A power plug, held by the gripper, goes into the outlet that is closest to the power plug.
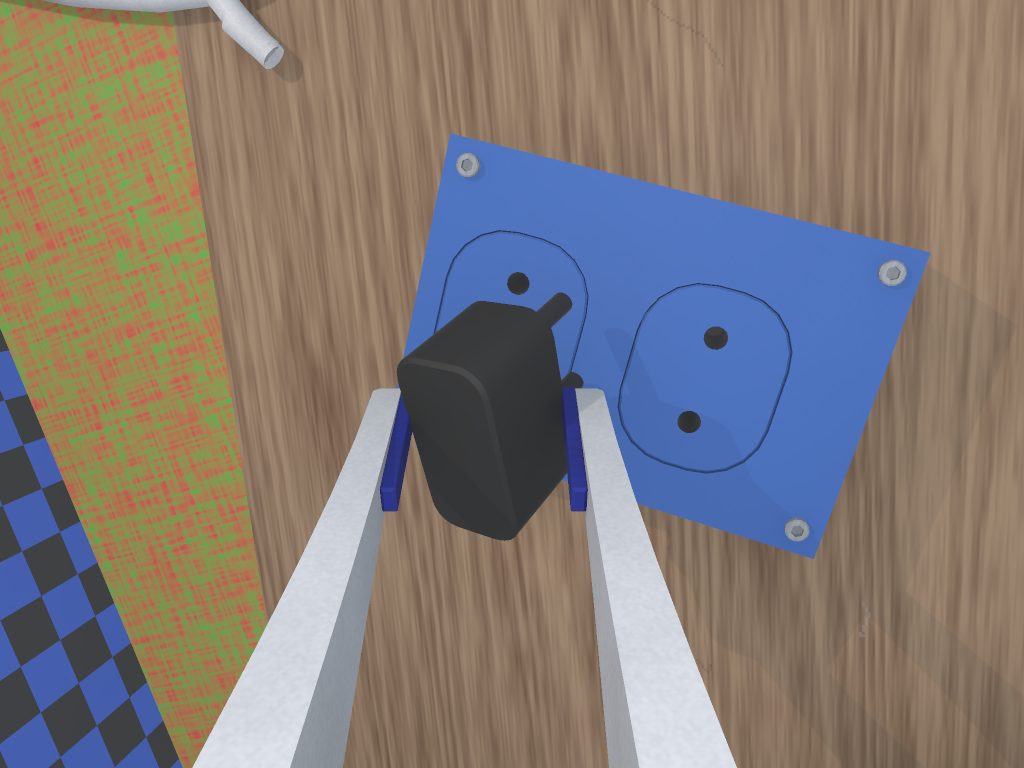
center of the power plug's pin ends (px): (570, 341)
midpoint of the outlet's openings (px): (508, 325)
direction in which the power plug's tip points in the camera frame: [0.54, -0.52, 0.66]
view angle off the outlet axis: 15°
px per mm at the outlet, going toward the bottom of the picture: 4.5
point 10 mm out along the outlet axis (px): (497, 332)
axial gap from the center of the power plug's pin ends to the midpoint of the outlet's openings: 7 mm
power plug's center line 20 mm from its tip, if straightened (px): (554, 358)
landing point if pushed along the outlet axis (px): (574, 336)
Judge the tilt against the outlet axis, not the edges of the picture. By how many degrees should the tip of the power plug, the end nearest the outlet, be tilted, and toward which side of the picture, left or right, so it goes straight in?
21° to the left
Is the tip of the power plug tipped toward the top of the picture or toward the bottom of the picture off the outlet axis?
up
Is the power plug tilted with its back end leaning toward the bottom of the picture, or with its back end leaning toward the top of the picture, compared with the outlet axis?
down
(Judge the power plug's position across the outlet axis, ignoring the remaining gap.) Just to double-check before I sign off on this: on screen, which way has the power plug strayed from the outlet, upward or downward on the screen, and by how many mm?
Downward, 2 mm
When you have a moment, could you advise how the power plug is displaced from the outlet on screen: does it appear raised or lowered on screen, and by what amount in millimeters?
Lowered, 2 mm
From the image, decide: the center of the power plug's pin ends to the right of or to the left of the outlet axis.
right
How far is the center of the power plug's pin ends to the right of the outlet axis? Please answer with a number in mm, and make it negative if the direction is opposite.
15
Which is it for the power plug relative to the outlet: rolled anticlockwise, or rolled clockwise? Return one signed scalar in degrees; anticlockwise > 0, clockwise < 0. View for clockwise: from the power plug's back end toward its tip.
15
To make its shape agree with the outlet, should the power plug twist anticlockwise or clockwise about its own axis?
clockwise
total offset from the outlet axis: 15 mm
